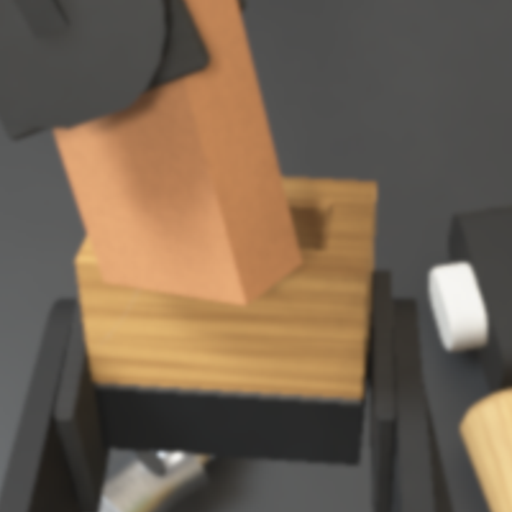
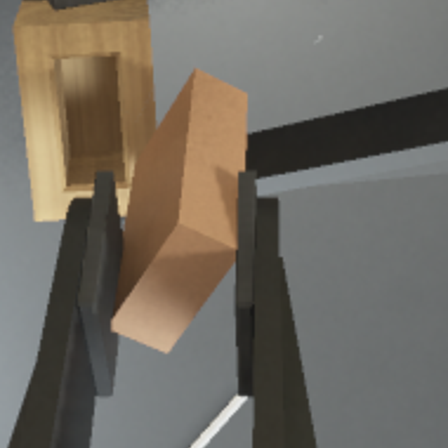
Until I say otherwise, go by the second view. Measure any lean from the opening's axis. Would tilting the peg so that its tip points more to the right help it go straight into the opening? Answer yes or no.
no

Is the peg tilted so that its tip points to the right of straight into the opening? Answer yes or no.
yes

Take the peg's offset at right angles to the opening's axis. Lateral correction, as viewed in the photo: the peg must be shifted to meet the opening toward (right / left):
Left

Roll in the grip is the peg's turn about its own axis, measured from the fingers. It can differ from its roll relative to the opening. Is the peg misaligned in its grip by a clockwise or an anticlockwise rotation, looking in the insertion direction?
Clockwise

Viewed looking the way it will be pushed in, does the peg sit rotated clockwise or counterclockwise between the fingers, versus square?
clockwise

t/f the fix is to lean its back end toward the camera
true

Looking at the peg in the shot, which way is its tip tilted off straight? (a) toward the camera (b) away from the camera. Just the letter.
a

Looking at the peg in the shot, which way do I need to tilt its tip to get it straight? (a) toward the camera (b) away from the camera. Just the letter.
b

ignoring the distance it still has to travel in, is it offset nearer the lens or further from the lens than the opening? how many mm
further from the lens, 0.9 mm

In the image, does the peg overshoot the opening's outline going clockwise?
Yes.
